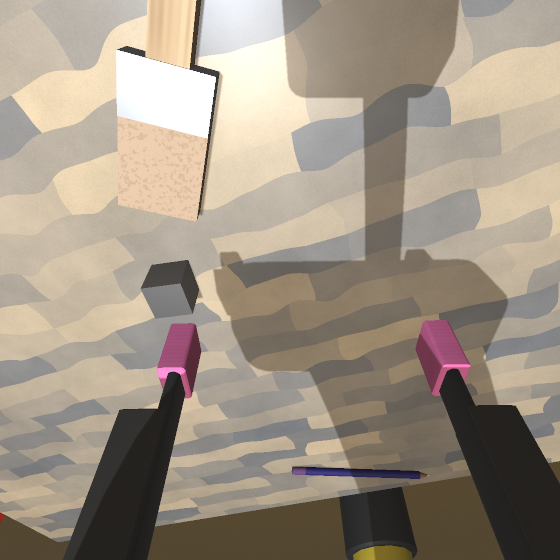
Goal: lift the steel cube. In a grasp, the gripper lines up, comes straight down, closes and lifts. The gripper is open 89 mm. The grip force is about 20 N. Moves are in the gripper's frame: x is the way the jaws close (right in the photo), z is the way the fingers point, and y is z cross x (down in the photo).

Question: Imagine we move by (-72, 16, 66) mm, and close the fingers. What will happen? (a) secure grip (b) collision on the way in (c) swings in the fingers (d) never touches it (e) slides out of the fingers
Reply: a
